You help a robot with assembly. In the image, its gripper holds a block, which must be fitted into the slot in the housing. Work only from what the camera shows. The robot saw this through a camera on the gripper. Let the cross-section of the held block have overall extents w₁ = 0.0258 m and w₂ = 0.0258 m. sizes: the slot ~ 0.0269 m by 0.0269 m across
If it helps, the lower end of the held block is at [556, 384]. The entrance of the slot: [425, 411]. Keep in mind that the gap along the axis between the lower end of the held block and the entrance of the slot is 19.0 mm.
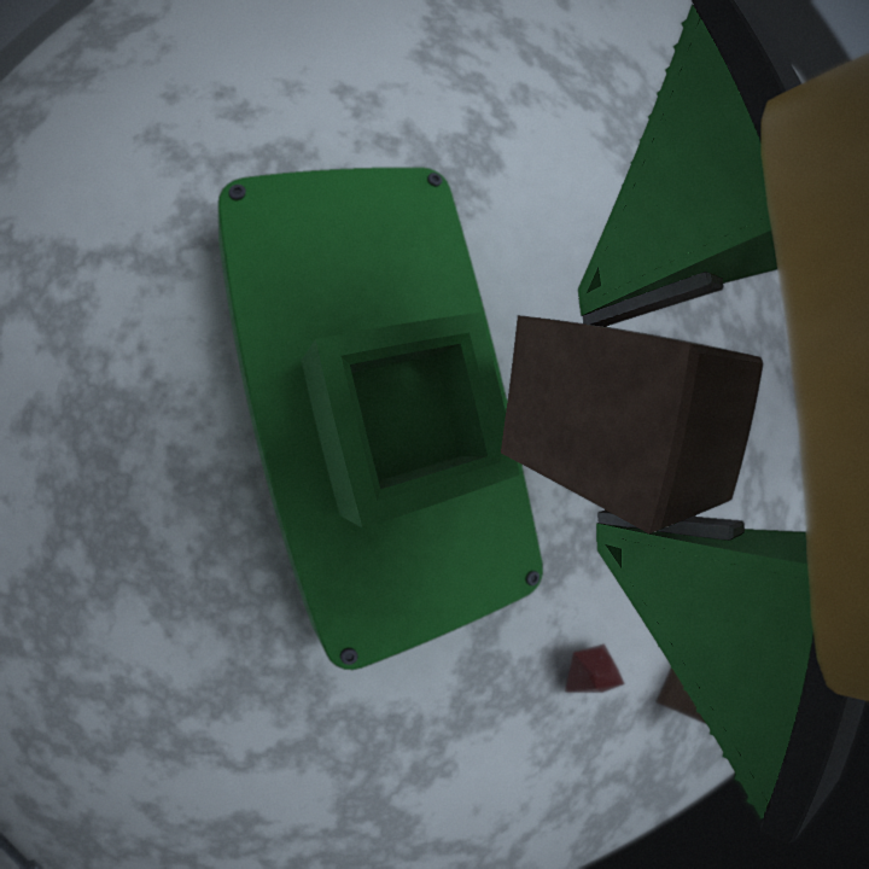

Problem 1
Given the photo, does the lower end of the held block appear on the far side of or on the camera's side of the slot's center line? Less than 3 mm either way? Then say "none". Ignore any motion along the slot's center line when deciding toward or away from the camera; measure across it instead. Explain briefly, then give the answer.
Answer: Leading end at [556, 384], slot at [425, 411]
Gap along the axis ≈ 19.0 mm
Pushed straight in, it lands at [505, 395]
Its miss has a component of 81.4 px away from the camera
Scale that way ≈ 3.91 px/mm
Offset = 81.4 / 3.91 = 20.8 mm
Answer: far side

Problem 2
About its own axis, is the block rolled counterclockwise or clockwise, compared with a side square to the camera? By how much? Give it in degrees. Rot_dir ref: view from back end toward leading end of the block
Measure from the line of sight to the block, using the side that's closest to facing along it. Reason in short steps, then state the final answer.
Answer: Across its leading end, its midline runs from [548, 441] to [564, 325]
Square to the camera, that would run from [539, 441] to [572, 327]
So it's rolled about 12° counterclockwise
Answer: 12 deg counterclockwise

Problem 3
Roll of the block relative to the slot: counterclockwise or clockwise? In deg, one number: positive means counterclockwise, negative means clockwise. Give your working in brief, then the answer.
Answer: Across its leading end, its midline runs from [548, 441] to [564, 325]
Matched to the slot, that would run from [556, 439] to [555, 325]
So it's rolled about 11° clockwise
Answer: -11

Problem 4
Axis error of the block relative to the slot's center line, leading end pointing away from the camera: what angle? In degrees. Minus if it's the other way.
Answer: -1

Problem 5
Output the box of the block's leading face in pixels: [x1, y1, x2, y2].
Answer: [502, 320, 603, 446]

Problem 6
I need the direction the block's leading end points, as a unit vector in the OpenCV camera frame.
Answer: [-0.48, -0.28, 0.84]
